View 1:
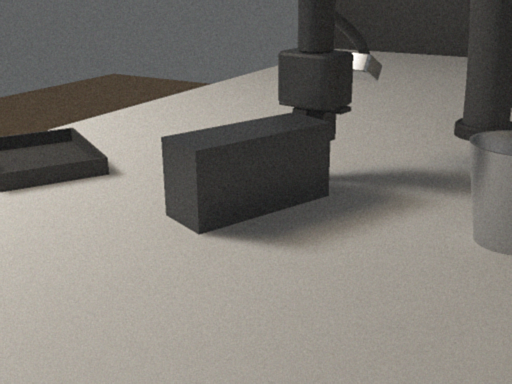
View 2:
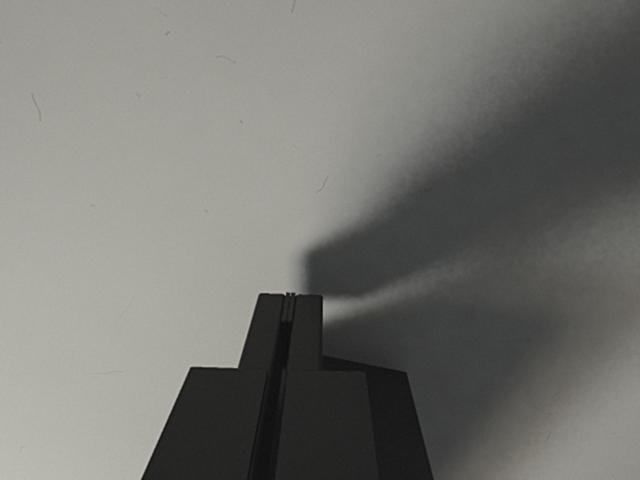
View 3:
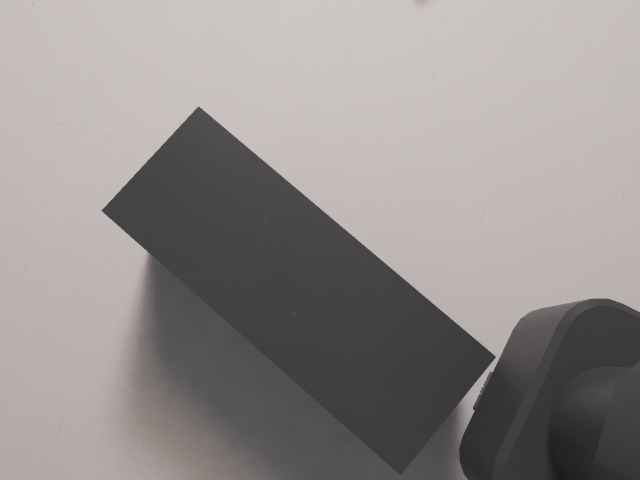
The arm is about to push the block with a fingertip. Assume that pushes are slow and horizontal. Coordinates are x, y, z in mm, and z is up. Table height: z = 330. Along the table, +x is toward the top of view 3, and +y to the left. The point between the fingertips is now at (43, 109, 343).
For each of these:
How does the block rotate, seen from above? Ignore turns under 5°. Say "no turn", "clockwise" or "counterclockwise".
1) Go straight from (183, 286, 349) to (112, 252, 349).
counterclockwise
